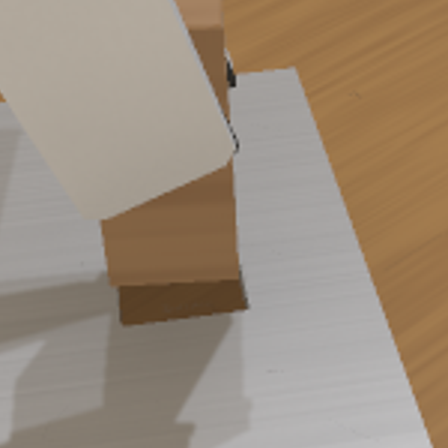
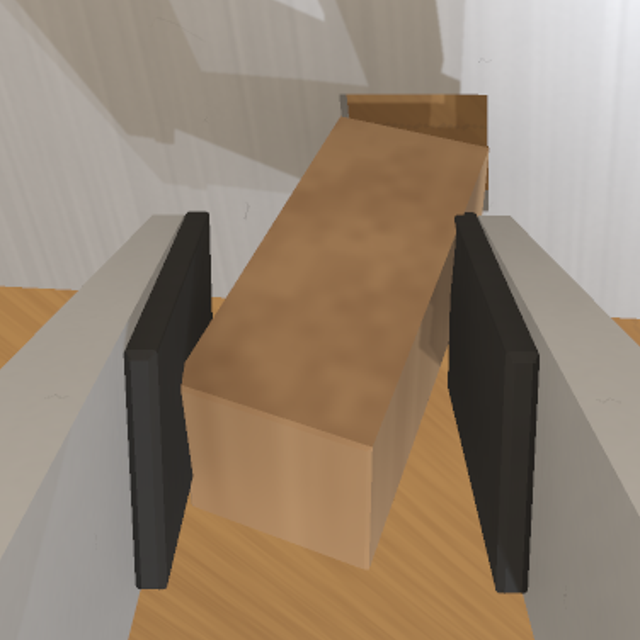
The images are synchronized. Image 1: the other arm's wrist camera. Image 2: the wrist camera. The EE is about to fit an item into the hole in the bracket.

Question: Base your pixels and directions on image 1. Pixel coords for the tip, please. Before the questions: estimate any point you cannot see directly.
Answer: (174, 240)

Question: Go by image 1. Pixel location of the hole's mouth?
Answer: (179, 283)

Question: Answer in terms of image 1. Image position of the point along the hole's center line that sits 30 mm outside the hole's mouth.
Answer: (153, 55)

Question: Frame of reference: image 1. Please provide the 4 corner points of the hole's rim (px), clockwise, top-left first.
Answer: (114, 258), (234, 242), (249, 309), (120, 327)

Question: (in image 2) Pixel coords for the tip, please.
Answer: (410, 189)

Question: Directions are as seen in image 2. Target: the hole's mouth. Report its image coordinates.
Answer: (415, 154)

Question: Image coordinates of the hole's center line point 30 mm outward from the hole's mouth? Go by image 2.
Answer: (384, 372)

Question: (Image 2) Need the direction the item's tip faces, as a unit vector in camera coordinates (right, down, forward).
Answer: [0.37, -0.53, 0.76]

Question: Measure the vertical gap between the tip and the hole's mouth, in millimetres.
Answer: 6.1 mm

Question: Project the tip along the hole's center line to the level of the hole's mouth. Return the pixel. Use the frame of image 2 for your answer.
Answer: (415, 154)

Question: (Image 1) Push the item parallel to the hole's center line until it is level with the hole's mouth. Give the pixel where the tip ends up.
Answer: (179, 283)

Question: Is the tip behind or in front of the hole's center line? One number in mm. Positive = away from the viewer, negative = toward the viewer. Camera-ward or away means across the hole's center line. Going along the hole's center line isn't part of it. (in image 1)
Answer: 0.0

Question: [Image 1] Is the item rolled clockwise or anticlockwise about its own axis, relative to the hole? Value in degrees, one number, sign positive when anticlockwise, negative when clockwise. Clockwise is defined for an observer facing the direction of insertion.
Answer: -6

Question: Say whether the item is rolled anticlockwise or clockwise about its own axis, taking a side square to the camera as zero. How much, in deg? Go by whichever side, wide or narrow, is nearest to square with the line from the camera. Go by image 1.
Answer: Clockwise, 4°

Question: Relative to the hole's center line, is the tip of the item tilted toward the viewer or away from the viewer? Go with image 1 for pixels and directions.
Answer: Away

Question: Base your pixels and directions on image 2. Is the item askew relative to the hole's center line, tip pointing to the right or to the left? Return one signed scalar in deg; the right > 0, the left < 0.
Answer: 11
